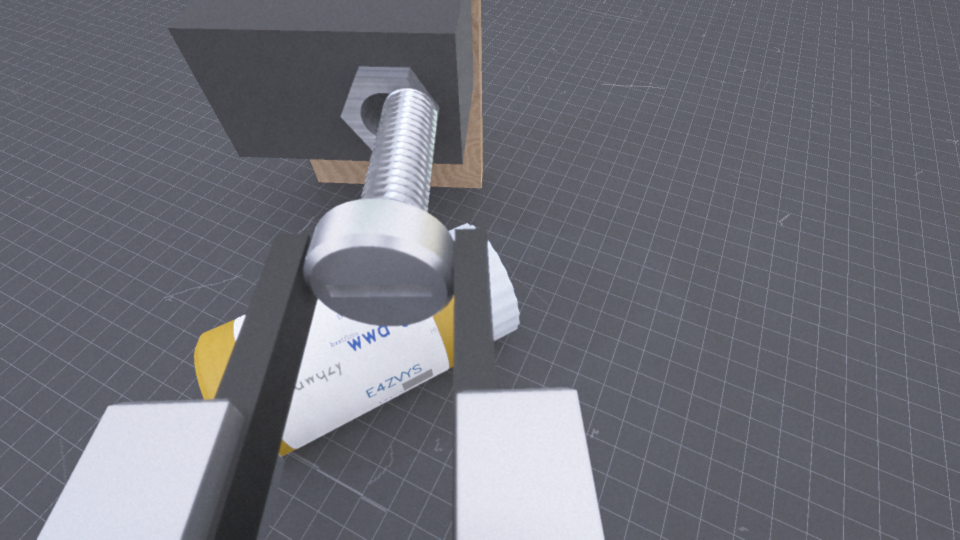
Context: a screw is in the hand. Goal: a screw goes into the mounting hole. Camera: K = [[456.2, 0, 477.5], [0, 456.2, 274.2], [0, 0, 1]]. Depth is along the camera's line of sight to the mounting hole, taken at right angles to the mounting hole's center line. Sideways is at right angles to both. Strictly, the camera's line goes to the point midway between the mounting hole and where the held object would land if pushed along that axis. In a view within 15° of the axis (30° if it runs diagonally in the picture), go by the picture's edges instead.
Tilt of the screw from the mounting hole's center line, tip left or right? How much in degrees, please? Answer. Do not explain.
3 degrees left
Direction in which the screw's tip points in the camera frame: [0.00, -0.78, 0.62]
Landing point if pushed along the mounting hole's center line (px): x=411, y=109
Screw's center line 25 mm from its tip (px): x=400, y=167
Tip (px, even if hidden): x=410, y=112
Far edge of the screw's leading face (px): x=404, y=132
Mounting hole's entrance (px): x=388, y=118
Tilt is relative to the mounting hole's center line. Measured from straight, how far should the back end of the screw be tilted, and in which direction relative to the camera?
4°, away from the camera
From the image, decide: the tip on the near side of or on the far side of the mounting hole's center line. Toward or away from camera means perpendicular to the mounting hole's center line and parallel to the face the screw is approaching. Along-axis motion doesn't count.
Near side
